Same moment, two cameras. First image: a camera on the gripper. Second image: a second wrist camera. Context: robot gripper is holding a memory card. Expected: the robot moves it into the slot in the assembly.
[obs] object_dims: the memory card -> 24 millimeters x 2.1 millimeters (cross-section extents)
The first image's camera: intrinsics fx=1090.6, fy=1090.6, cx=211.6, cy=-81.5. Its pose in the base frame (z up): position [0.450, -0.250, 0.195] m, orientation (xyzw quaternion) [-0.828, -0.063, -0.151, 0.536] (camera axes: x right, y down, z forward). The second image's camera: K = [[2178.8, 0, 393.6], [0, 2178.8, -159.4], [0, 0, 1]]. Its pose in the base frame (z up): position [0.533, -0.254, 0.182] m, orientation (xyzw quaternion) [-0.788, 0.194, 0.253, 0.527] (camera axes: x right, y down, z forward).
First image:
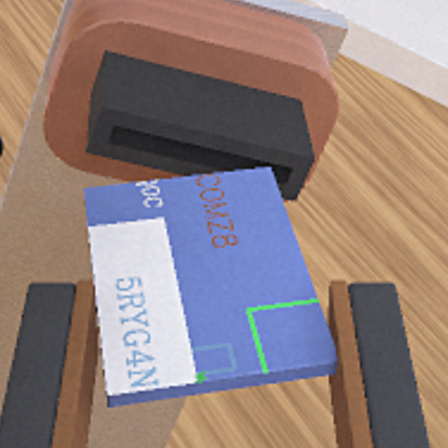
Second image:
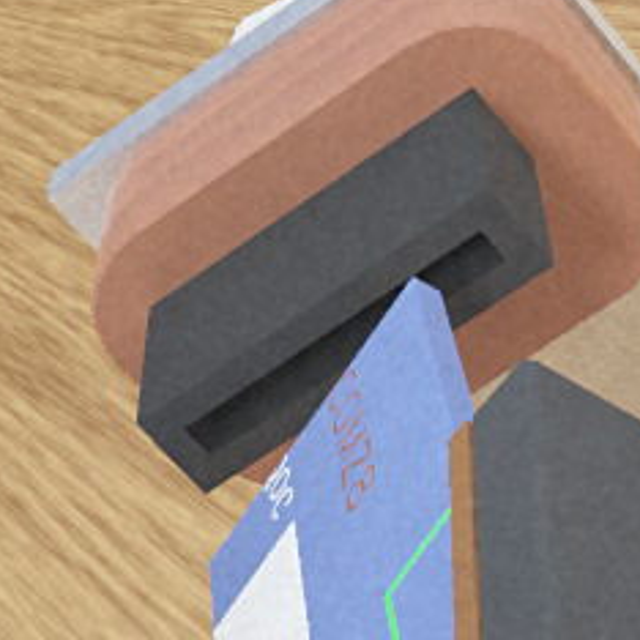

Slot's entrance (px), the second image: (343, 345)
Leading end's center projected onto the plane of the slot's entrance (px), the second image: (322, 382)
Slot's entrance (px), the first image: (201, 155)
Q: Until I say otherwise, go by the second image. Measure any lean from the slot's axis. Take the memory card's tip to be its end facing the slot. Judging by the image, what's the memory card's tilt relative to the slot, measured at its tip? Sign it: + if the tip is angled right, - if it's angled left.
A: -5°
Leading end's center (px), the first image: (178, 182)
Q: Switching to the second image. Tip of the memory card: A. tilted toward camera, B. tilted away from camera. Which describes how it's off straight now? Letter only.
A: B
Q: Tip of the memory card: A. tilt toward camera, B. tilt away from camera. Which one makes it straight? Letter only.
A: A
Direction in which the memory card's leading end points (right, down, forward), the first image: [-0.18, -0.43, 0.89]
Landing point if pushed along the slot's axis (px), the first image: (177, 159)
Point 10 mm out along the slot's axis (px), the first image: (205, 205)
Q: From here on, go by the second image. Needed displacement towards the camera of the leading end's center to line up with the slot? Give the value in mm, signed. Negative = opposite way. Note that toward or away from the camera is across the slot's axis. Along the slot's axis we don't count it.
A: 2.9
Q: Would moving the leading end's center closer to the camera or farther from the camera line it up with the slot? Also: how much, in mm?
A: 2.9 mm closer
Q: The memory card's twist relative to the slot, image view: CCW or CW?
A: CCW
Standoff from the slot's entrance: 4.8 mm
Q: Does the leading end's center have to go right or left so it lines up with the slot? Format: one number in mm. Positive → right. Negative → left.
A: 1.4
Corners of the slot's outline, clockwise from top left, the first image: (113, 125), (293, 168), (285, 185), (107, 143)
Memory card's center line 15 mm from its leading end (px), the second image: (345, 566)
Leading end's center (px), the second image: (322, 427)
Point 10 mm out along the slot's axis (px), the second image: (345, 439)
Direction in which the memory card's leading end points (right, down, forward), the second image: [-0.12, -0.28, 0.95]
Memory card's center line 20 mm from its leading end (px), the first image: (205, 297)
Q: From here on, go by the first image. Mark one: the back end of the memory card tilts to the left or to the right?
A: right
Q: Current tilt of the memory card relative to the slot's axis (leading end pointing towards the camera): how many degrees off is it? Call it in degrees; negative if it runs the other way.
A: 1
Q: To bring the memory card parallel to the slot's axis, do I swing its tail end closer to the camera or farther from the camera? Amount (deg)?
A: 1° closer
